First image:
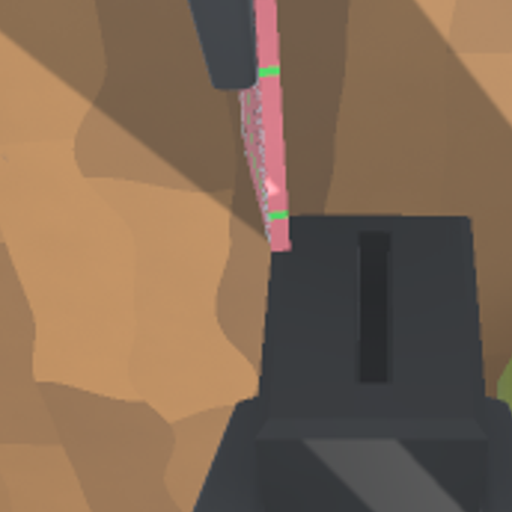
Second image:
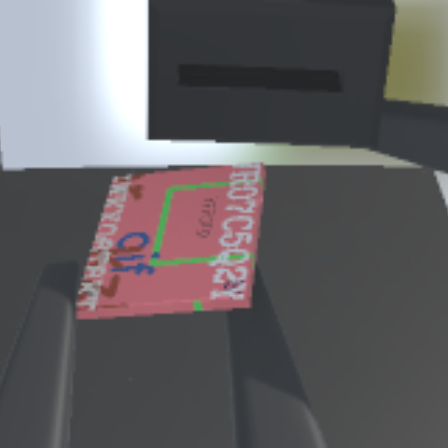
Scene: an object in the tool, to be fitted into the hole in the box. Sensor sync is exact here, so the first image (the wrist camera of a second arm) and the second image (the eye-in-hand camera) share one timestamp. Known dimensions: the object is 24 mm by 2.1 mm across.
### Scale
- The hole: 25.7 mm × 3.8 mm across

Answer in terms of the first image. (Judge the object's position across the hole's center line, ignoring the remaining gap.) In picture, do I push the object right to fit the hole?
Yes
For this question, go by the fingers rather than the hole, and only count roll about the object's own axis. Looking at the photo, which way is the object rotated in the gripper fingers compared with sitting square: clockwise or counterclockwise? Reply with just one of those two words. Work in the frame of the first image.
counterclockwise
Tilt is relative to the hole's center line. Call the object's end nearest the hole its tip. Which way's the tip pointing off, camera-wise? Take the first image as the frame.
Toward the camera.
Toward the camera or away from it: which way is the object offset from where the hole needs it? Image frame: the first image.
Away
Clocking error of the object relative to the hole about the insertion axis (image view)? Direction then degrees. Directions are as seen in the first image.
CCW 13 deg
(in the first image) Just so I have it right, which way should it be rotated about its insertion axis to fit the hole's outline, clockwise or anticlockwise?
Clockwise
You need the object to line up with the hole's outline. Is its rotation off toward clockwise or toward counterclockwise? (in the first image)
It's off toward counterclockwise.
